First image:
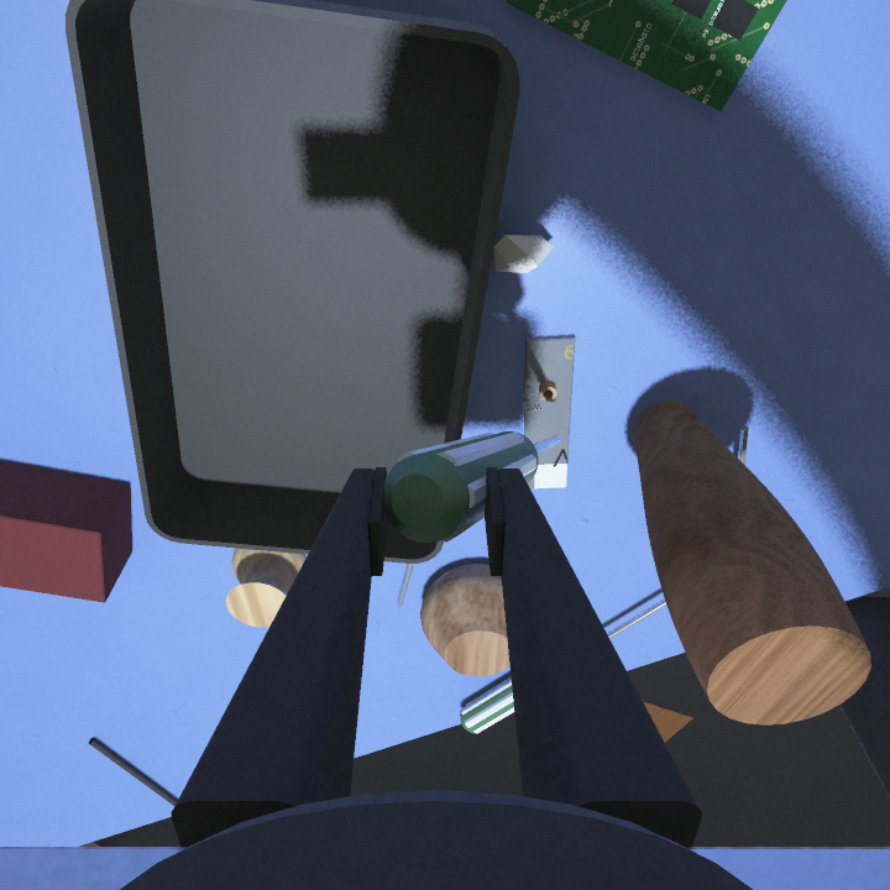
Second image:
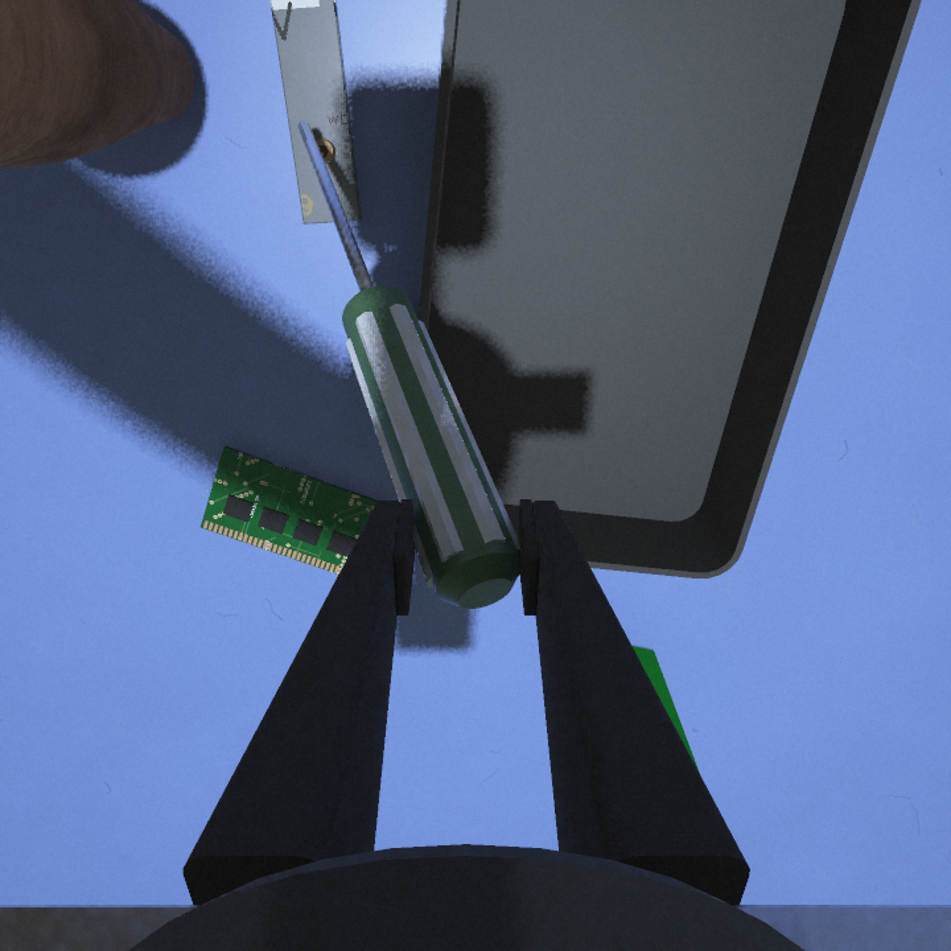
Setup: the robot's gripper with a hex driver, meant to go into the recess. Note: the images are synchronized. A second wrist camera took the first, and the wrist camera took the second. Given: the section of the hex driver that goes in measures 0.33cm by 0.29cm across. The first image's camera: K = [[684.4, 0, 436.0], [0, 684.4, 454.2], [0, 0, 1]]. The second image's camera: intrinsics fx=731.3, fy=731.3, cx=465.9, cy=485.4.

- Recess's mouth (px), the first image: (548, 394)
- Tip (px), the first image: (556, 439)
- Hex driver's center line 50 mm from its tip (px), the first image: (531, 450)
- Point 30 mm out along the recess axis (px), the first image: (559, 436)
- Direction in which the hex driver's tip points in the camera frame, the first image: [0.32, -0.09, 0.94]
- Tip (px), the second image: (303, 125)
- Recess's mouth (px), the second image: (322, 151)
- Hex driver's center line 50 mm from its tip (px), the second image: (344, 231)
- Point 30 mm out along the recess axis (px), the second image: (303, 152)
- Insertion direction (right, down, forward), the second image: [0.00, -0.43, 0.90]
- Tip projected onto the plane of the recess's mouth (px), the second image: (317, 126)
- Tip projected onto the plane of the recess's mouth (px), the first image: (548, 408)

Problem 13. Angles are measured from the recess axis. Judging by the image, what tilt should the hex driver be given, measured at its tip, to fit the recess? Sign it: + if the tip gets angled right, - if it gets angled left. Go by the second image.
18°

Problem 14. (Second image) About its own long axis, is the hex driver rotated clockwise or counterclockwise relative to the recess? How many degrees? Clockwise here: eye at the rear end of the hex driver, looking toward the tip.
Unclear from this view: probably between 10° clockwise and 19° counterclockwise. A closer look or another angle would help.

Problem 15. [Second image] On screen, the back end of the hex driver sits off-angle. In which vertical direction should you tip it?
Up

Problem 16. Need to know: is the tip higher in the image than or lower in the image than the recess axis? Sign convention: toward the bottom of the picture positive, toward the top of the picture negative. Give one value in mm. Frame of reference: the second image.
-7

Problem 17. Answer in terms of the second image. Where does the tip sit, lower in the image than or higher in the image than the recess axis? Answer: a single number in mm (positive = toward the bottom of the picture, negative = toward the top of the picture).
-7

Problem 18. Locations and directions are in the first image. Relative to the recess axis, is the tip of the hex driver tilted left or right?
Right
